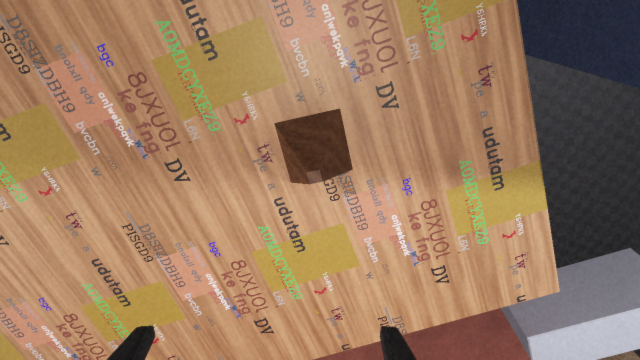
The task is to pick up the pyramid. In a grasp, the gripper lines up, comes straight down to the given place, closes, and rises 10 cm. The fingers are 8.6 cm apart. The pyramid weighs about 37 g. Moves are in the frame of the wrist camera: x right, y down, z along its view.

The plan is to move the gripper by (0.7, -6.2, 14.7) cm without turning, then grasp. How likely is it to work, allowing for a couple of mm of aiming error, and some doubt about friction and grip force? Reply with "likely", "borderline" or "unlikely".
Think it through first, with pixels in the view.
Open fingertips: (245, 173) and (361, 174)
Their height above the table: 2.5 cm
Way in: clear.
The fingers overlap it by 2.3 cm from their tips.
Width at the pads: 3.3 cm
Once gripped, the pads press on it about 20° from head-on.
Weight: about 37 g
Center of mass: (314, 154), 1.2 cm horizontally from the middle of where it's gripped
The pads can hold that.
Answer: likely

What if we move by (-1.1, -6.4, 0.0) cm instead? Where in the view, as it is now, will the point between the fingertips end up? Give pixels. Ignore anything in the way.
(239, 163)

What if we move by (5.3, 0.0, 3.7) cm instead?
(390, 301)

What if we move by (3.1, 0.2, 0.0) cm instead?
(348, 335)

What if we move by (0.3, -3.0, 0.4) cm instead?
(277, 252)

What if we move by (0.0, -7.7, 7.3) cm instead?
(284, 145)

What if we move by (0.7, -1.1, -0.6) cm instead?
(285, 308)

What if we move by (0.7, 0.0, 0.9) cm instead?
(287, 322)

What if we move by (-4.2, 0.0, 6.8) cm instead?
(207, 285)
